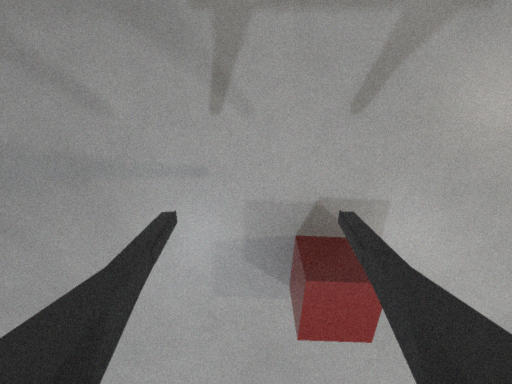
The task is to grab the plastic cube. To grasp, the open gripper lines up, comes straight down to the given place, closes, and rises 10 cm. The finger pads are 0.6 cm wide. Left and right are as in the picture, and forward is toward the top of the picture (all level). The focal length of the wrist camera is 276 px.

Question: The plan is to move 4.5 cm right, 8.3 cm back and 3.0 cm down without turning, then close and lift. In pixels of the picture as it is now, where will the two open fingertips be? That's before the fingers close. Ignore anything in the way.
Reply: [272, 306] and [380, 305]

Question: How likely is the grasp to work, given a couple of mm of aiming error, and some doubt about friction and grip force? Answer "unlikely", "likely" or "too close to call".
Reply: likely

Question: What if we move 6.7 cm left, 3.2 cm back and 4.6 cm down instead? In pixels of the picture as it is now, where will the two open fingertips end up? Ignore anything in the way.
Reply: [96, 227] and [207, 226]
